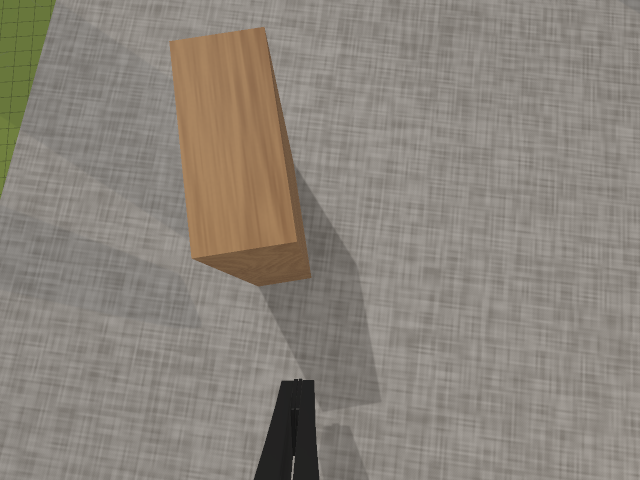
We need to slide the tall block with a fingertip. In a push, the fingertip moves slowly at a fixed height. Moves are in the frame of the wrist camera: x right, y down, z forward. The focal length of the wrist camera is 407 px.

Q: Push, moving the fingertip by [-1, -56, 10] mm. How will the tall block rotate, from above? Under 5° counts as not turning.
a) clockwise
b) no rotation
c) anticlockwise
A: c

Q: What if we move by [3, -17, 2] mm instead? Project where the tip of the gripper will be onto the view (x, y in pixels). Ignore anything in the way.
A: [307, 348]
